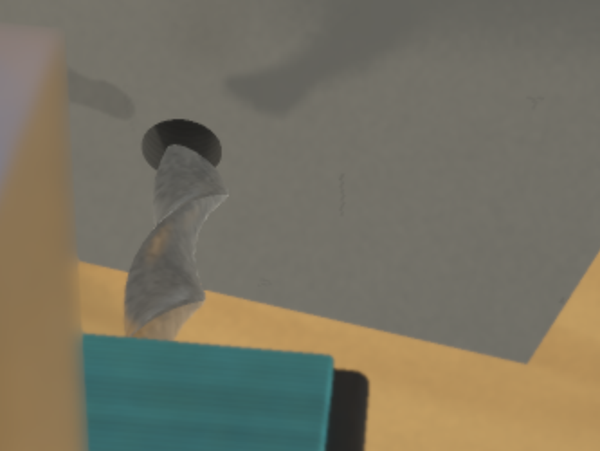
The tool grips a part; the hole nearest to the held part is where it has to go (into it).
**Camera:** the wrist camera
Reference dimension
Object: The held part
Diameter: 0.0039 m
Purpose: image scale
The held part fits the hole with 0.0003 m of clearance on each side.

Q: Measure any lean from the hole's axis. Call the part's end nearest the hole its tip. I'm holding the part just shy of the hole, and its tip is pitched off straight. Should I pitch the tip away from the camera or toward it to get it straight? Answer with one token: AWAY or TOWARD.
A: TOWARD
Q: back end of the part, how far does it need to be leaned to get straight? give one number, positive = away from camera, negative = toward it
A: +12.5°
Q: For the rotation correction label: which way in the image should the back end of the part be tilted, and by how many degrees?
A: Right, 5.3°
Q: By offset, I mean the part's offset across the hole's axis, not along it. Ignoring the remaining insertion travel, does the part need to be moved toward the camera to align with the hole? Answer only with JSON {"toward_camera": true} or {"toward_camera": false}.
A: {"toward_camera": false}
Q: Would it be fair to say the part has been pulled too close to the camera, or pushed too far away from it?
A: pulled
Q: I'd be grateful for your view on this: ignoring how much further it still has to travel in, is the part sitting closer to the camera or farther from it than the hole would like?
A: closer
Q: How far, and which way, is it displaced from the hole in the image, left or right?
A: 1 mm right
